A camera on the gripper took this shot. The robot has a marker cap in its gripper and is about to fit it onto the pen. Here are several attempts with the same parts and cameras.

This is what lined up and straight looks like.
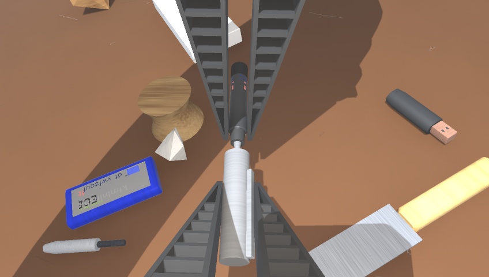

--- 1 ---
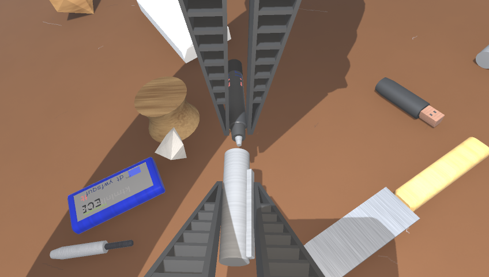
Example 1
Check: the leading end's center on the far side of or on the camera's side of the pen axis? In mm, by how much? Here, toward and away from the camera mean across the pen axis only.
Camera's side, 3.0 mm
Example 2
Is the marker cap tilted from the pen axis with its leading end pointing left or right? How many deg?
Right, 4 degrees
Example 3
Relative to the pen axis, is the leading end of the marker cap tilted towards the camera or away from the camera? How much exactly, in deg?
0 degrees
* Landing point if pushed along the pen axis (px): (236, 142)
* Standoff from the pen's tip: 8.5 mm

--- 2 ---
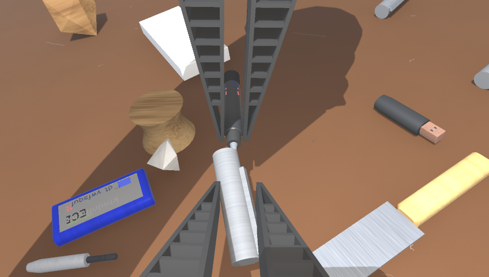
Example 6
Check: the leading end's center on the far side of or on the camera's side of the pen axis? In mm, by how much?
0.0 mm
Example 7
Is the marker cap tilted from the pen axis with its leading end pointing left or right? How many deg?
Left, 9 degrees
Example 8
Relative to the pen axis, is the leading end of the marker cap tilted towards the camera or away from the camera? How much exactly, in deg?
Towards, 10 degrees
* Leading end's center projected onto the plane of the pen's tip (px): (224, 151)
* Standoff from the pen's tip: 1.7 mm

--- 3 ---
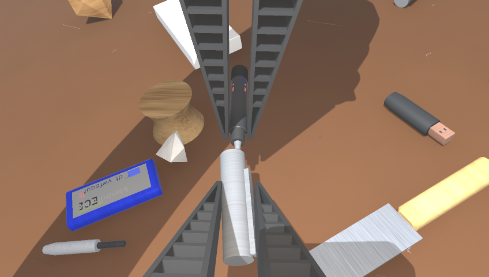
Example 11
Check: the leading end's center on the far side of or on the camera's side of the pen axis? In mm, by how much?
Camera's side, 0.2 mm
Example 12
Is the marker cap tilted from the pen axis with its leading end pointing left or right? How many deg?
Left, 4 degrees
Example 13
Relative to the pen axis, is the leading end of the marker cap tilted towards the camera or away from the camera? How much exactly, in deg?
0 degrees
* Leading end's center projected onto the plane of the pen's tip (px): (232, 149)
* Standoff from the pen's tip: 4.3 mm

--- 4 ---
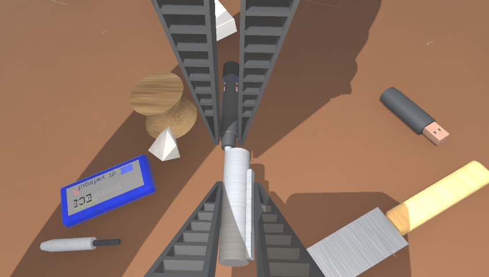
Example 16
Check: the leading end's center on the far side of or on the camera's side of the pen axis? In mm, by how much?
Camera's side, 3.5 mm
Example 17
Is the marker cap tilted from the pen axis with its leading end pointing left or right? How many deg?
0 degrees
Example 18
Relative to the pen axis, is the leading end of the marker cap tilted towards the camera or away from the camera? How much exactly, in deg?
Away, 2 degrees
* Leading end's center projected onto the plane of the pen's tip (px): (237, 153)
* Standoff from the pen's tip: 0.6 mm

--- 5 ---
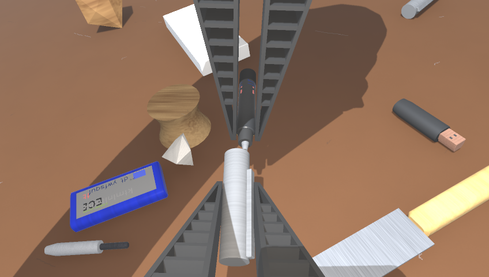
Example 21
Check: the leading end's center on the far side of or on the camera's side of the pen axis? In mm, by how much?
Far side, 0.4 mm
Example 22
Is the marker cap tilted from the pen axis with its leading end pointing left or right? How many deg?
Left, 1 degree
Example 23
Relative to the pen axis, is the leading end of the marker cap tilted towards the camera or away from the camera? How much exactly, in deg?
Towards, 5 degrees
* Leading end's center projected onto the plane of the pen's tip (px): (237, 150)
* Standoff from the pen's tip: 3.2 mm

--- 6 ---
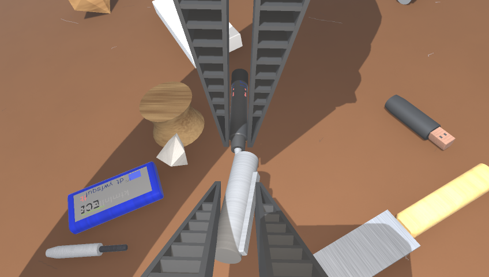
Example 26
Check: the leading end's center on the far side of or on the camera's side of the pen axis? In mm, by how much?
Camera's side, 0.5 mm
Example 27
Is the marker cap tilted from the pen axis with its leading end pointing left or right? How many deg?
Right, 9 degrees
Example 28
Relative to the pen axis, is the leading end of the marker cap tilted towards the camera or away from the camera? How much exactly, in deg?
Away, 9 degrees
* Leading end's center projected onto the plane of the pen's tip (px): (246, 157)
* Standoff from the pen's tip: 1.6 mm
